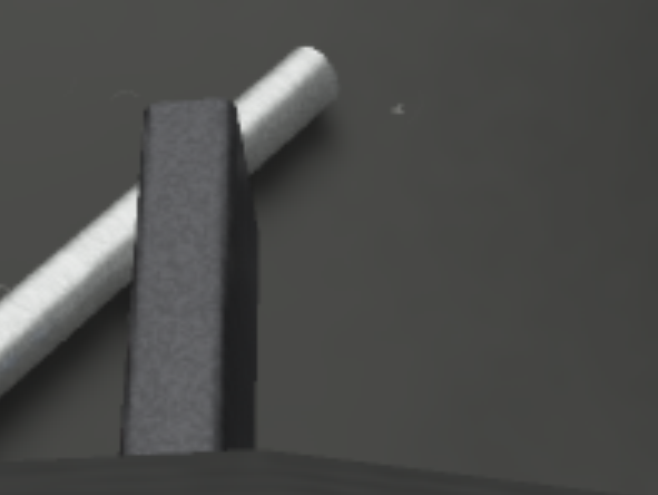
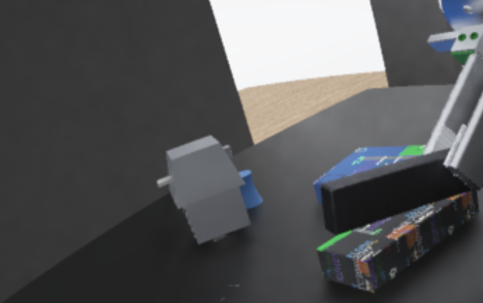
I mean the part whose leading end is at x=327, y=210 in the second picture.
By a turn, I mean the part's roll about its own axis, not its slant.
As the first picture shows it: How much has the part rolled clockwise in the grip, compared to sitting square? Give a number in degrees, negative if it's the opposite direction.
-11

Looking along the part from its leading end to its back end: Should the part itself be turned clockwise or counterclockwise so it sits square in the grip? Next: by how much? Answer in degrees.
11 deg counterclockwise

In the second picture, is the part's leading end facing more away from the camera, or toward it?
Toward
